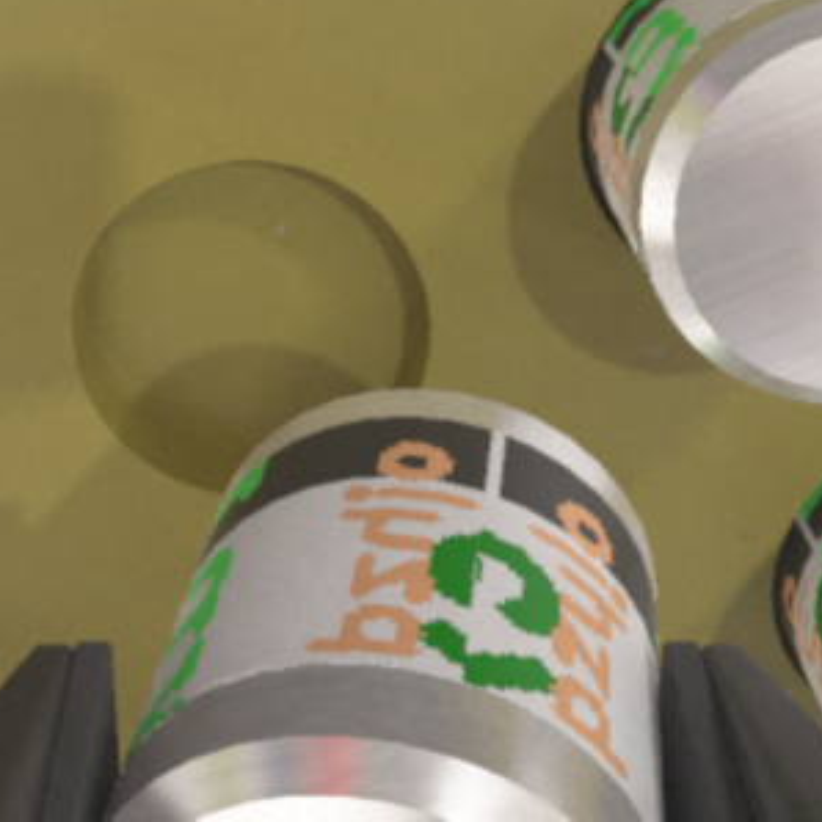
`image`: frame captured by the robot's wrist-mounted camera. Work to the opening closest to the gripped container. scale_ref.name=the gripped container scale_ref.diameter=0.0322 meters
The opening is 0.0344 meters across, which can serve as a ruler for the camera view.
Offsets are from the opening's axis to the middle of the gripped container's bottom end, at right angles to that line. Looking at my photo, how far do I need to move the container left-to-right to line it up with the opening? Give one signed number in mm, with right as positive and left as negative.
-16 mm

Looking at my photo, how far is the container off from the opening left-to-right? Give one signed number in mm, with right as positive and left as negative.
+16 mm

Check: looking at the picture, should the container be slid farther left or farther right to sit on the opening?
Farther left

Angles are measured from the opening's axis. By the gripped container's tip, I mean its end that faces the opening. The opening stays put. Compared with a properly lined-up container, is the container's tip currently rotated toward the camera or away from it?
The tip is rotated 8.8° toward the camera.

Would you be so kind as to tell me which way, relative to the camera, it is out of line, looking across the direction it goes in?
Away from the camera

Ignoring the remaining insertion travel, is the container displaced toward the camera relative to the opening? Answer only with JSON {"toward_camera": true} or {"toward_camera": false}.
{"toward_camera": false}

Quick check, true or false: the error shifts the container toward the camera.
False

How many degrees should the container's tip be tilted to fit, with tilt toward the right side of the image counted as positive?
-8.2°
